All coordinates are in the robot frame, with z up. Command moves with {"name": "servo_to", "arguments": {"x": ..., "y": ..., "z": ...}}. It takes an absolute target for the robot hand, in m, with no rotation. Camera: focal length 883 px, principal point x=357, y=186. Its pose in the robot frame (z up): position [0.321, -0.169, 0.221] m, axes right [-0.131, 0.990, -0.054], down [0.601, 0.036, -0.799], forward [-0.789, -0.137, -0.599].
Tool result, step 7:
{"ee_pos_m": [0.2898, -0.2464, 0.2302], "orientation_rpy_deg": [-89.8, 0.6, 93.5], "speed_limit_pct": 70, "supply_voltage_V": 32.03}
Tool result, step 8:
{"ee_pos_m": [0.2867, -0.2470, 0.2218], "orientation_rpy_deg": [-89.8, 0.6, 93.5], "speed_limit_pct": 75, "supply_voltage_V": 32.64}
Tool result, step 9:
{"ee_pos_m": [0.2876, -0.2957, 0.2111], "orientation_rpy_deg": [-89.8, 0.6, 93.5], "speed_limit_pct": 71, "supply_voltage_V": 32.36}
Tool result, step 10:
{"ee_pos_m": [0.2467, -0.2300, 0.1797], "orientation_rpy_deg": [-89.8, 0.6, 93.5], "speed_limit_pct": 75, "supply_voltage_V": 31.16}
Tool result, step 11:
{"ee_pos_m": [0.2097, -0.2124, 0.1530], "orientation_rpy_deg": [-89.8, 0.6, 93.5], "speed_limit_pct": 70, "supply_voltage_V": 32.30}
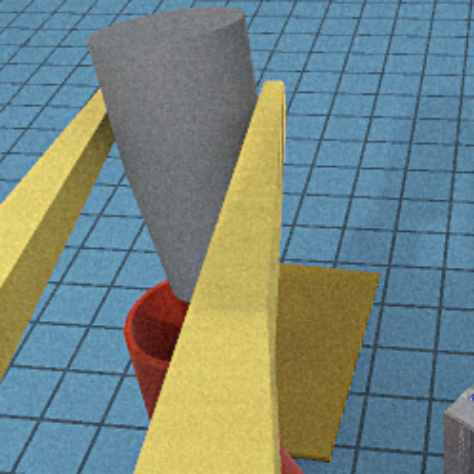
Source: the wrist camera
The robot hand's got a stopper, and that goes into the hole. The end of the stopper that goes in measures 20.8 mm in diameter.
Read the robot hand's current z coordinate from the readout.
0.1530 m
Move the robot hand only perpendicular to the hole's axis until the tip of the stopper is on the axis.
{"name": "servo_to", "arguments": {"x": 0.2027, "y": -0.2223, "z": 0.1530}}
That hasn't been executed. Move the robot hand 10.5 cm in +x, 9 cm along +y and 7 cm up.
{"name": "servo_to", "arguments": {"x": 0.3147, "y": -0.1224, "z": 0.2230}}
